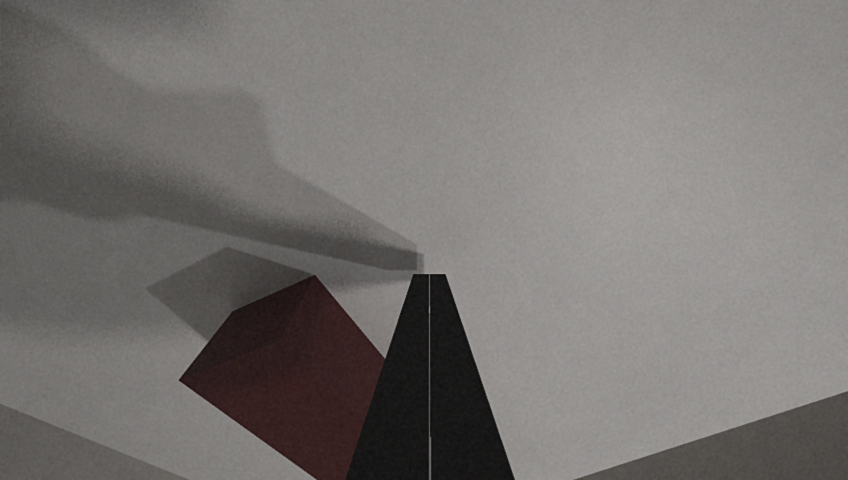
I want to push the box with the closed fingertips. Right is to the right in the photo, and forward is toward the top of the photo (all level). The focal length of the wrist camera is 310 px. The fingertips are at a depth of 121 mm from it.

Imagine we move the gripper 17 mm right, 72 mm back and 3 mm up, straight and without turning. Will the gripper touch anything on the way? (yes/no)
no

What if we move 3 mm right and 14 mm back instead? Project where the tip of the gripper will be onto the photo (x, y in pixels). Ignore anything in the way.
(436, 311)

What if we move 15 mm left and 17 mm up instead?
(385, 315)

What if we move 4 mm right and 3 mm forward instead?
(439, 278)
